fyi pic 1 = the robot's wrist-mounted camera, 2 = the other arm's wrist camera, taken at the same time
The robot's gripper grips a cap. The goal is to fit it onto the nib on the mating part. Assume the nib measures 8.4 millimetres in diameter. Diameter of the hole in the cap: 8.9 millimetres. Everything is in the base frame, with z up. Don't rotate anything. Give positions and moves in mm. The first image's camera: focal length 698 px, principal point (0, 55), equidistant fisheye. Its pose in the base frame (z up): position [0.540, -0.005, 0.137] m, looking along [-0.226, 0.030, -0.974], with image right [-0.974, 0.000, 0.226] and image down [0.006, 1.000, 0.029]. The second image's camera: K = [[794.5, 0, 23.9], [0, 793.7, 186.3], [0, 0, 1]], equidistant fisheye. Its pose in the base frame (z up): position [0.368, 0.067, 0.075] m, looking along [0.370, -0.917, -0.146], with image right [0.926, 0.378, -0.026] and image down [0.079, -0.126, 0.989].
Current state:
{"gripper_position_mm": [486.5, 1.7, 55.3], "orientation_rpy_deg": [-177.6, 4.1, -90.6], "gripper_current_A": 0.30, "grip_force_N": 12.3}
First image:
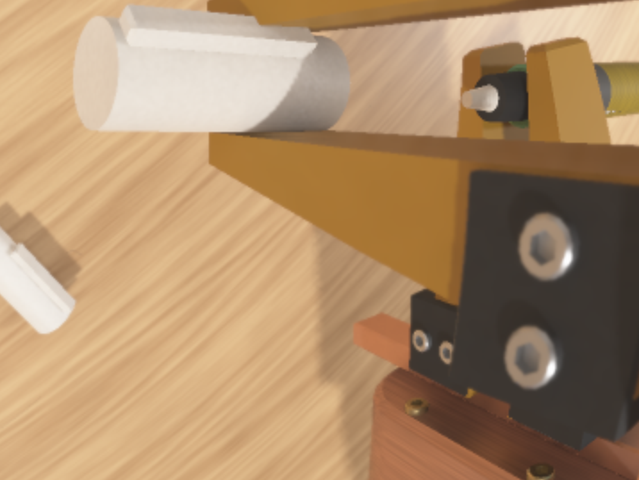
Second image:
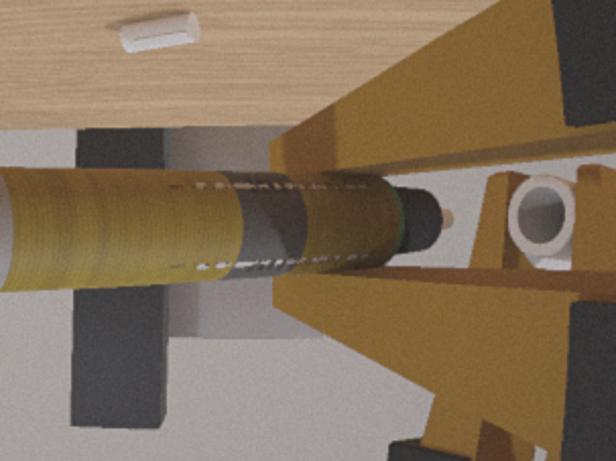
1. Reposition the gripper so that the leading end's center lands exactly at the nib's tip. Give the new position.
[457.0, 4.8, 57.7]
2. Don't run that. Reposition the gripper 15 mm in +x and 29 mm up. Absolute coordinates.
[501.5, 1.7, 84.3]
